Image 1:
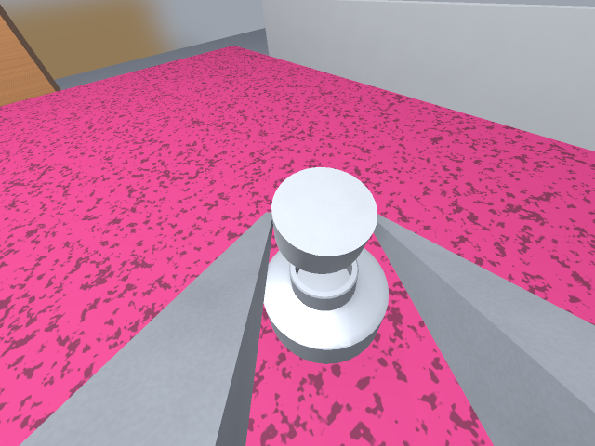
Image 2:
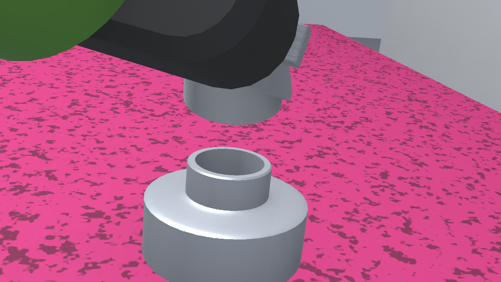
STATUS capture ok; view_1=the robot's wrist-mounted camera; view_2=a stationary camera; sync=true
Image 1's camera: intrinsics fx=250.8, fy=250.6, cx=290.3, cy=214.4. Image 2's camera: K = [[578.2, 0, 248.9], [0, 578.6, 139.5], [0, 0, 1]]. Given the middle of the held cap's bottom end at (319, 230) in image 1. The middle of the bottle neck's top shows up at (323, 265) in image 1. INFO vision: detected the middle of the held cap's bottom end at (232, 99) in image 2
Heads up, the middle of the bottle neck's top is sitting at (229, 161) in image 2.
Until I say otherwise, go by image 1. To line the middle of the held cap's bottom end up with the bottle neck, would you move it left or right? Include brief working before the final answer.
Bottom at (319, 230), bottle neck at (323, 265)
Gap along the axis ≈ 32.9 mm
Pushed straight on, it lands at (319, 263)
Its miss has a component of 3.5 px left
Scale that way ≈ 1.57 px/mm
Offset = 3.5 / 1.57 = 2.2 mm
So: right

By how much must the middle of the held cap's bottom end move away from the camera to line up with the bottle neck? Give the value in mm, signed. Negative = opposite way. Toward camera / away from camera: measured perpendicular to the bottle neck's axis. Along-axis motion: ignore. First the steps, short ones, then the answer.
Image 1: bottom at (319, 230), bottle neck at (323, 265)
Image 2: bottom at (232, 99), bottle neck at (229, 161)
Let g be the gap along the axis, d the offset away from image 1's camera, and s the offset to the right in image 1
s ≈ -2.2 mm
In image 1 it looks 18.9 mm out along the axis: 0.54 g + 0.84 d + 0.01 s = 18.9
In image 2 it looks 31.4 mm out along the axis: 0.93 g + 0.33 d - 0.18 s = 31.4
Solving: g = 32.8 mm, d = 1.4 mm
So: -1.4

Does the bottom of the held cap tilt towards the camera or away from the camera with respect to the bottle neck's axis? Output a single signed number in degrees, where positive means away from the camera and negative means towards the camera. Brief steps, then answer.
Bottom at (319, 230)
20 mm back along its center line: (323, 211)
If it were straight, that would be at (318, 204)
The difference has a component of 6.1 px towards the camera
At about 1.43 px/mm, that's 6.1 / 1.43 = 4.3 mm
Its top leans asin(4.3 / 20) = 12° that way, so its bottom points away from the camera
So: 12

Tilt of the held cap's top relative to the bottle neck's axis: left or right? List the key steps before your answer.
Bottom at (319, 230)
20 mm back along its center line: (323, 211)
If it were straight, that would be at (318, 204)
The difference has a component of 4.4 px right
At about 2.06 px/mm, that's 4.4 / 2.06 = 2.1 mm
Its top leans asin(2.1 / 20) = 6° that way, so its bottom points left
So: right
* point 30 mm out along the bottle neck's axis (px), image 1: (323, 235)
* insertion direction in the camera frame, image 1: [0.09, 0.69, 0.71]
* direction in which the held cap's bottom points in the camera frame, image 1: [0.00, 0.52, 0.85]
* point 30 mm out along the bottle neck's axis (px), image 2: (234, 106)
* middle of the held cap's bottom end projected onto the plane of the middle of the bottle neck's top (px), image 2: (227, 159)

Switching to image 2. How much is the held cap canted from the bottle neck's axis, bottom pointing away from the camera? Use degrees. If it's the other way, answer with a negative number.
14

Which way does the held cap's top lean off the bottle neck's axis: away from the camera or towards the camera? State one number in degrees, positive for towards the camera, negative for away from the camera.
14

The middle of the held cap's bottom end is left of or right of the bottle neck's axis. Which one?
left

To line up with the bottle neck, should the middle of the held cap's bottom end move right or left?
right

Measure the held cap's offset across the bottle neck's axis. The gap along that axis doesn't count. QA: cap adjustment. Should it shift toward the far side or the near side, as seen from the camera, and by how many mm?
Near side, 2.3 mm

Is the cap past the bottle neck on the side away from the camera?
Yes
